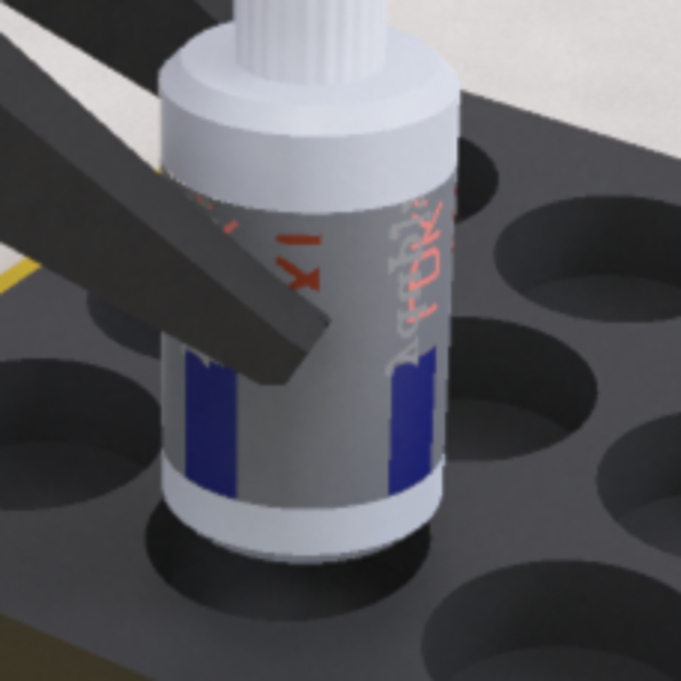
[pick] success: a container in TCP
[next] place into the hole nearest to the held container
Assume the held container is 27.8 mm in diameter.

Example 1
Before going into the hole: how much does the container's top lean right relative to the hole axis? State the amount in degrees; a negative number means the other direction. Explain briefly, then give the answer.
Bottom at (302, 504)
50 mm back along its center line: (310, 21)
If it were straight, that would be at (297, 46)
The difference has a component of 13.8 px right
At about 11.06 px/mm, that's 13.8 / 11.06 = 1.2 mm
Its top leans asin(1.2 / 50) = 1° that way, so its bottom points left
Final answer: 1
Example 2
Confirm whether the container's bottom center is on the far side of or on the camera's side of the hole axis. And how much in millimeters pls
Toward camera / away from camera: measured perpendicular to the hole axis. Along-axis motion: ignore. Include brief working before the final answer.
Bottom at (302, 504), hole at (288, 534)
Gap along the axis ≈ 4.1 mm
Pushed straight in, it lands at (302, 537)
Its miss has a component of 2.8 px towards the camera
Scale that way ≈ 5.77 px/mm
Offset = 2.8 / 5.77 = 0.5 mm
Final answer: Camera's side, 0.5 mm
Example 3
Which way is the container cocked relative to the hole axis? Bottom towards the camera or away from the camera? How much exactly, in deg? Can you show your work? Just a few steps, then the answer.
If it were straight, the container would be seen about 55° from end-on
It's seen about 61° from end-on
Its top leans 61 - 55 = 6° away from the camera, so its bottom points towards the camera
Final answer: Towards, 6°
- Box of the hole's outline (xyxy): [144, 454, 430, 621]
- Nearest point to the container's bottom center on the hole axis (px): (287, 501)
